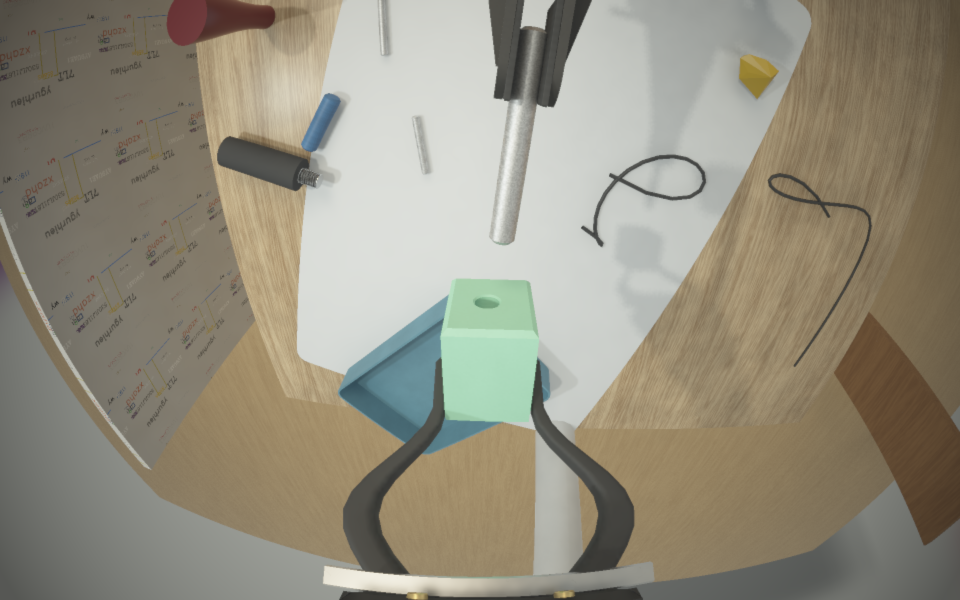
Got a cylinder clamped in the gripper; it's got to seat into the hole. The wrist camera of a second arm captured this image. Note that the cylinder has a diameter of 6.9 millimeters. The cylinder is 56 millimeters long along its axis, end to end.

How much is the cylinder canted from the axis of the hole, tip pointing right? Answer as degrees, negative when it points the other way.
-6
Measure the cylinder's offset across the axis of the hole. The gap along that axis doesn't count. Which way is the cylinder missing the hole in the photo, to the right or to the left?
It's missing it to the right.
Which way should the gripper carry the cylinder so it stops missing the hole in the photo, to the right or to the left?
It should carry it to the left.
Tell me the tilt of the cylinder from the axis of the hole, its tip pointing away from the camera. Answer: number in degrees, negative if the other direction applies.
0
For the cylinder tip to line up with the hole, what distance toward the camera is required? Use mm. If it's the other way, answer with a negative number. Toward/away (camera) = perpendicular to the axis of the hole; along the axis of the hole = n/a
0
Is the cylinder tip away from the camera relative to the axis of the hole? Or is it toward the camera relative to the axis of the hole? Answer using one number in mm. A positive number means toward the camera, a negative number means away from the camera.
0
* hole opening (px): (487, 301)
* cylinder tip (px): (501, 241)
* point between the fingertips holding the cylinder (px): (522, 102)
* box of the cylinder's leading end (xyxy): [492, 238, 509, 245]
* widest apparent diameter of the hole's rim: 25 px
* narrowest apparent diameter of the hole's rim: 12 px
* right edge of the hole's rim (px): (499, 301)
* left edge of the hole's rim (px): (474, 300)
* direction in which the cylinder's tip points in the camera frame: [-0.12, 0.85, 0.50]
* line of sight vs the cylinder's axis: 68°
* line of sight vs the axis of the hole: 60°
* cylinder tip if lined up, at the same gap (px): (488, 241)
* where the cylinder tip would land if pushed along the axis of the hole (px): (498, 301)
